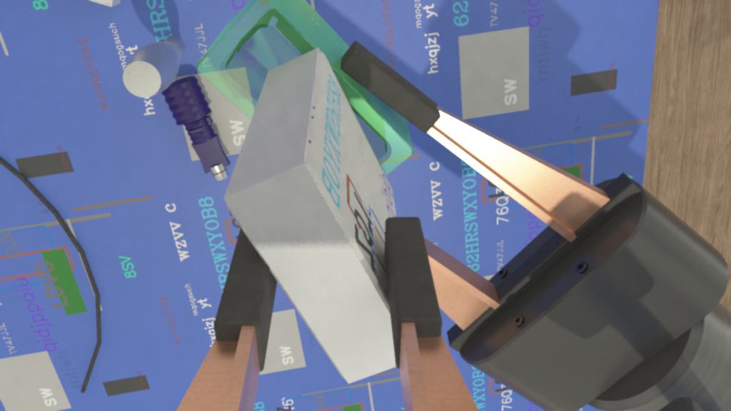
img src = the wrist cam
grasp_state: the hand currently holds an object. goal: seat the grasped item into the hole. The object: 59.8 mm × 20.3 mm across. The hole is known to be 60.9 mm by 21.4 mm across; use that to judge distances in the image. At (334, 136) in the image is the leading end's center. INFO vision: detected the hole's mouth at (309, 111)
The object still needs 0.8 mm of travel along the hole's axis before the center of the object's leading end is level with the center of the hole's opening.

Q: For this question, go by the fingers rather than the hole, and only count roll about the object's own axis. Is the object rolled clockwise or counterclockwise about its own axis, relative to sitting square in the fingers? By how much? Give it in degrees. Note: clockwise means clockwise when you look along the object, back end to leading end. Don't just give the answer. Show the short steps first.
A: Across its leading end, its midline runs from (310, 146) to (357, 125)
Square in the fingers, that would run from (307, 136) to (360, 136)
So it's rolled about 25° counterclockwise
So: 25 deg counterclockwise
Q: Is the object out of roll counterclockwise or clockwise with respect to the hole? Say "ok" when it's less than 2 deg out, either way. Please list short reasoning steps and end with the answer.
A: Across its leading end, its midline runs from (310, 146) to (357, 125)
Matched to the hole, that would run from (315, 152) to (353, 119)
So it's rolled about 18° clockwise
So: Clockwise
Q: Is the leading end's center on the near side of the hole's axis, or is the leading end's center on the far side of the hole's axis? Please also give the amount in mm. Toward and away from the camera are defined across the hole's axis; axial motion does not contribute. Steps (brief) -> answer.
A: Leading end at (334, 136), hole at (309, 111)
Gap along the axis ≈ 0.8 mm
Pushed straight in, it lands at (334, 135)
Its miss has a component of 20.3 px to the far side
Scale that way ≈ 2.69 px/mm
Offset = 20.3 / 2.69 = 7.5 mm
So: 7.5 mm to the far side
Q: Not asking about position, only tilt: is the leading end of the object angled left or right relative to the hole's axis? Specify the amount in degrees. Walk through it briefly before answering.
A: Leading end at (334, 136)
50 mm back along its center line: (331, 208)
If it were straight, that would be at (329, 210)
The difference has a component of 2.3 px right
At about 3.64 px/mm, that's 2.3 / 3.64 = 0.6 mm
Its back end leans asin(0.6 / 50) = 1° that way, so its leading end points left
So: 1 deg left
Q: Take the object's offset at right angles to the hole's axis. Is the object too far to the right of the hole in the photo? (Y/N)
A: Y
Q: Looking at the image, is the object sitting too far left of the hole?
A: No
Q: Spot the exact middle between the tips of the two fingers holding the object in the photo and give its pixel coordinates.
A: (332, 240)
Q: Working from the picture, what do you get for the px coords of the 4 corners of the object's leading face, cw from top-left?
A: (269, 72), (319, 48), (391, 193), (346, 211)
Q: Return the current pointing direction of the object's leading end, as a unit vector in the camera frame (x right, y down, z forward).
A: [-0.03, -0.50, 0.87]
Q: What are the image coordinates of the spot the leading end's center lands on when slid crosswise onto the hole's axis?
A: (309, 112)
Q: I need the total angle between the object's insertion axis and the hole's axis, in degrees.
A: 1
